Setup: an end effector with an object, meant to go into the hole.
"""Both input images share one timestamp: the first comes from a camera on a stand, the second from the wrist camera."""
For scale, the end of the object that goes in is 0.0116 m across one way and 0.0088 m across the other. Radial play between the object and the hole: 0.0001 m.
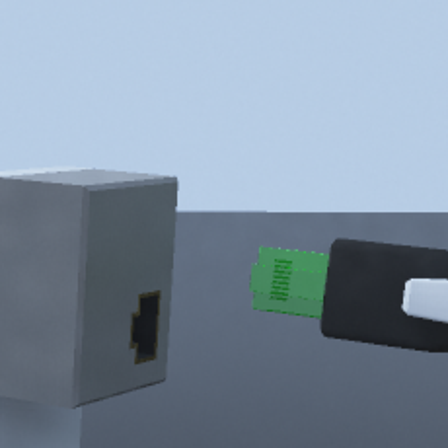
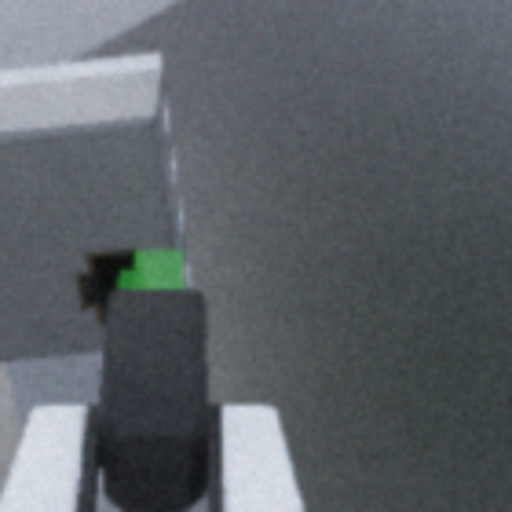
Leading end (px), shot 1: (262, 278)
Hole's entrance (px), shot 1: (147, 327)
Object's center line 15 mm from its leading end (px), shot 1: (337, 287)
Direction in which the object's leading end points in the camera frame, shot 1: [-0.82, -0.14, 0.56]
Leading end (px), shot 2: (160, 285)
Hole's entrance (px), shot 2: (118, 287)
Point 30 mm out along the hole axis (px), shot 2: (108, 400)
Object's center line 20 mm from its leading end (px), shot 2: (157, 366)
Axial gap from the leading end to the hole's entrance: 0.0191 m
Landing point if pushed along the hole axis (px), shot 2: (162, 221)
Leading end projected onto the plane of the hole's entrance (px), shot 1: (172, 266)
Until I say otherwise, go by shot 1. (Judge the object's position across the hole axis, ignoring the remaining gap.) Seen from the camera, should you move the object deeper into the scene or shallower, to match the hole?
Shallower
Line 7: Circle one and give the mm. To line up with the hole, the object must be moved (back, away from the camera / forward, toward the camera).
Forward, toward the camera, 6.5 mm
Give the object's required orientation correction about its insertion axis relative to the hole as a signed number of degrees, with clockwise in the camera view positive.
-7°
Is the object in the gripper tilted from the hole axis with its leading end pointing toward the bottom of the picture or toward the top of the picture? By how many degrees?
0 deg
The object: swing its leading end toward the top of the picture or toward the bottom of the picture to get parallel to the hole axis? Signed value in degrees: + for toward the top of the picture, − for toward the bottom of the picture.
0
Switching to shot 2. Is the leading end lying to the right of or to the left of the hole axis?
Right
